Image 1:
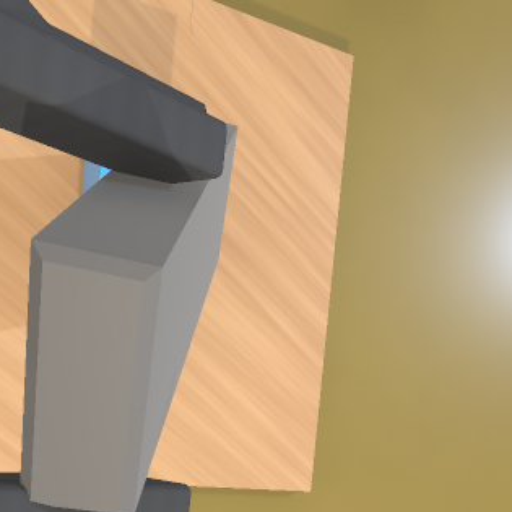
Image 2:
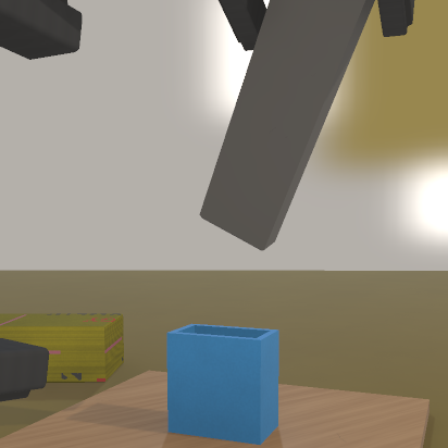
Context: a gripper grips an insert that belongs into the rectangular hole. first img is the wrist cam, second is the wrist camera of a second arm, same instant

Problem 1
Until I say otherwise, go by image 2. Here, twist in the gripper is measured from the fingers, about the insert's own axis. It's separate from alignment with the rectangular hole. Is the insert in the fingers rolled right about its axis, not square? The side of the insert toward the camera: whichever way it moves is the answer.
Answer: no

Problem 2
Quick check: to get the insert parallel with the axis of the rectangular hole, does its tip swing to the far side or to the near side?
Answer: near side

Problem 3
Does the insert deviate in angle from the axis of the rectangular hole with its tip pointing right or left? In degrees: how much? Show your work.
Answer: Tip at [236, 231]
50 mm back along its center line: [294, 75]
If it were straight, that would be at [236, 67]
The difference has a component of 53.4 px right
At about 3.46 px/mm, that's 53.4 / 3.46 = 15.4 mm
Its top leans asin(15.4 / 50) = 18° that way, so its tip points left
Answer: left, 18°

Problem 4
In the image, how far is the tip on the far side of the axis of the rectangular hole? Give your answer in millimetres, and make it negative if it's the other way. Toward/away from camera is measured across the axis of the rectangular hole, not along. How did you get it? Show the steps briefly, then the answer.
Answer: Image 2: tip at [236, 231], rectangular hole at [223, 331]
Image 1: tip at [201, 187], rectangular hole at [144, 201]
Let g be the gap along the axis, d the offset away from image 2's camera, and s the offset to the right in image 2
s ≈ 4.0 mm
In image 2 it looks 31.3 mm out along the axis: 0.98 g + 0.19 d = 31.3
In image 1 it looks 8.4 mm out along the axis: 0.27 g + 0.8 d - 0.54 s = 8.4
Solving: g = 31.4 mm, d = 2.6 mm
Answer: 2.6
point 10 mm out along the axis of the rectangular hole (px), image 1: [154, 191]
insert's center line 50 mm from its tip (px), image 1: [155, 269]
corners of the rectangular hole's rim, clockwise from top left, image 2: [176, 332], [194, 325], [270, 330], [256, 338]
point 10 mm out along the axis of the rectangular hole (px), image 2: [223, 299]
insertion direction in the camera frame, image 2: [-0.01, 1.00, 0.10]
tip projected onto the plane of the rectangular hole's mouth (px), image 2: [236, 329]
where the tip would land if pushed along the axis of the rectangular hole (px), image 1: [163, 219]

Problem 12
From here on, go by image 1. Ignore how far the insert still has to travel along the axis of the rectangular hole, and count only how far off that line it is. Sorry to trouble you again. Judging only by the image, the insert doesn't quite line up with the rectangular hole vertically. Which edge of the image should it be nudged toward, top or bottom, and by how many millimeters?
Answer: Top, 3.1 mm

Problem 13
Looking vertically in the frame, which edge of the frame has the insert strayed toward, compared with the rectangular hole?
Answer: The bottom edge
